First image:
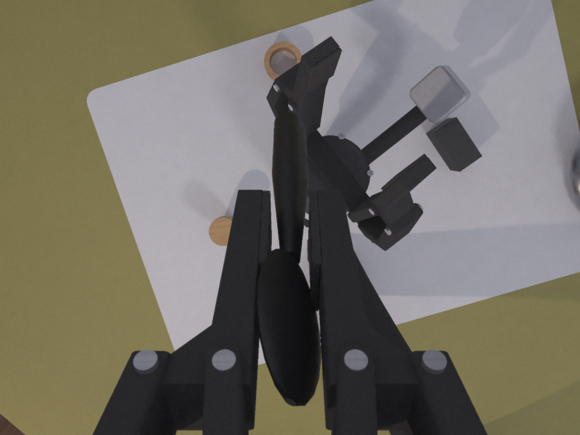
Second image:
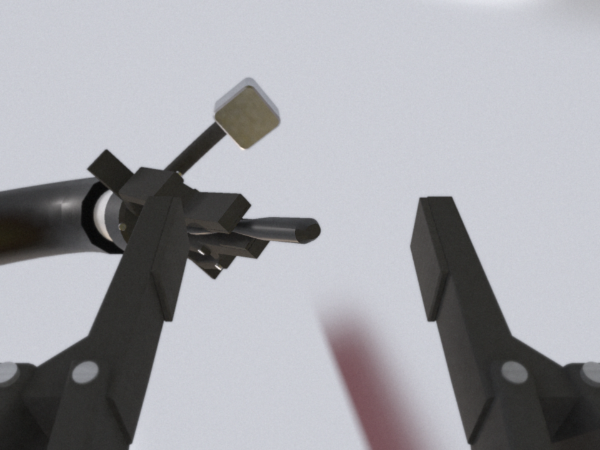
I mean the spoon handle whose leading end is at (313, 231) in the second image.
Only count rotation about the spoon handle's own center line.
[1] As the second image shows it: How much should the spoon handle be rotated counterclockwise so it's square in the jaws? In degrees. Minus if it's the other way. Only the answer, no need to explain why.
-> 32
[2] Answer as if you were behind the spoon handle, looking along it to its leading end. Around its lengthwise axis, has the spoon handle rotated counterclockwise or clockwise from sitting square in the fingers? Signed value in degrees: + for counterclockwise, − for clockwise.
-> 32
